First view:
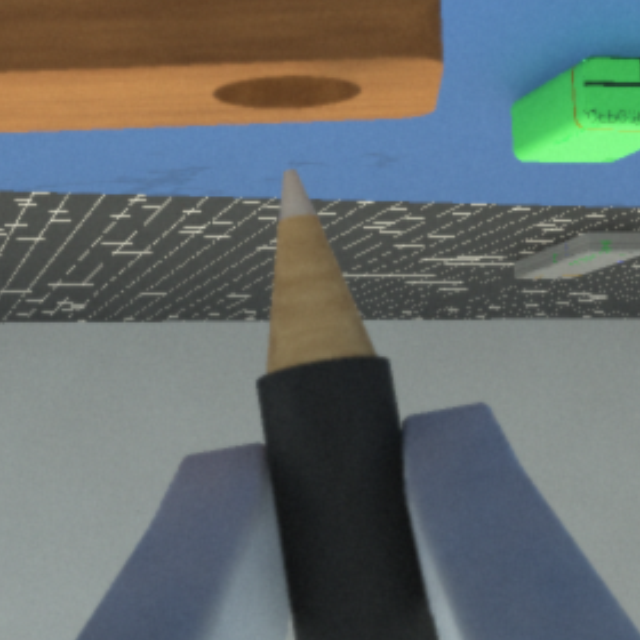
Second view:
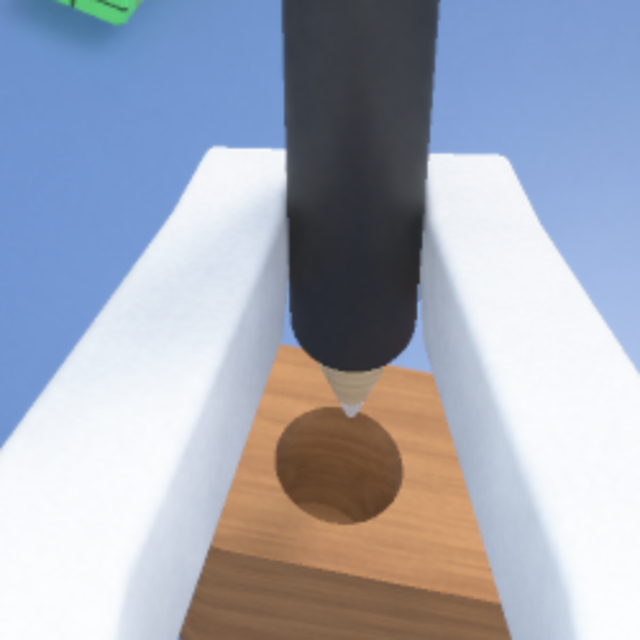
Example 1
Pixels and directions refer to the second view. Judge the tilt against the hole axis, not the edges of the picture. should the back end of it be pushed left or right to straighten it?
right
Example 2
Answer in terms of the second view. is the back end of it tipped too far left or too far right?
left
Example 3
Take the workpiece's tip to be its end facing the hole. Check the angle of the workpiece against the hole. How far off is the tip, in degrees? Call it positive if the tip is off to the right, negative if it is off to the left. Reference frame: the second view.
+7°
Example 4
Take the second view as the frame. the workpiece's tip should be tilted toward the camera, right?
yes
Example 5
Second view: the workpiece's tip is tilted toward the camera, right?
no
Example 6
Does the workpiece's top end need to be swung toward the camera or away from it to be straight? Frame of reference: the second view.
The top end needs to be swung away from the camera.
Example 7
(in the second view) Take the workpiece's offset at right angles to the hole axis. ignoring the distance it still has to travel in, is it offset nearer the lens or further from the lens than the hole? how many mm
further from the lens, 2.0 mm
